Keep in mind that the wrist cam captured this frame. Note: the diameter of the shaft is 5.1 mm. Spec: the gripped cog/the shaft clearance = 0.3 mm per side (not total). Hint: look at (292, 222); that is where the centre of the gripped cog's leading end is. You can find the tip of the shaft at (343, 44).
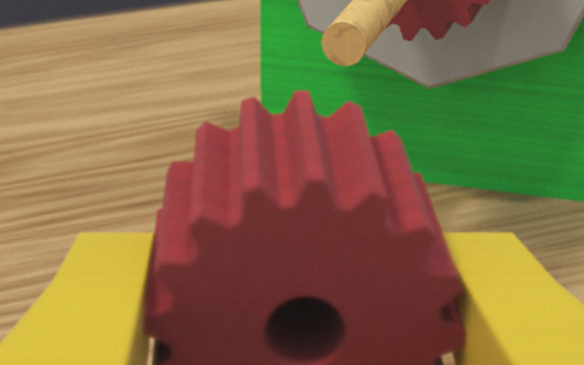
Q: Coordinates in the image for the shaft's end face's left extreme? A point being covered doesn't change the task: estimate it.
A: (321, 41)

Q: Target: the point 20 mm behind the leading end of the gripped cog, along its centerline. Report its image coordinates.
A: (303, 321)

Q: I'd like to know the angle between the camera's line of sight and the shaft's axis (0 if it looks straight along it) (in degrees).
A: 24°

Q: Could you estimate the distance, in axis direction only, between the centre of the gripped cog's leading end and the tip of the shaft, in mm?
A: 46 mm

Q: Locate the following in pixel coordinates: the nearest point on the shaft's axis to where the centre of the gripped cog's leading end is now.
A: (200, 213)

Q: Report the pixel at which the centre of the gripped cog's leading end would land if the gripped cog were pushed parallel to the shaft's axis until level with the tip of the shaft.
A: (415, 48)

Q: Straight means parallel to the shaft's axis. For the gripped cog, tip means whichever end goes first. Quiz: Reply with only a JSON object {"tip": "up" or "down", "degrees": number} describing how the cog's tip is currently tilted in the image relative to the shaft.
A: {"tip": "down", "degrees": 5}

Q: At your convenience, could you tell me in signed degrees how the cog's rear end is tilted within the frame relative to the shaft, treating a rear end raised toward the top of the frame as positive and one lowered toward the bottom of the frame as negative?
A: +5°

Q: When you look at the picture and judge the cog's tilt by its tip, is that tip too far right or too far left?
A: The tip is too far left.

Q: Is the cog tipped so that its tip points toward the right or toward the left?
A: Its tip points toward the left.
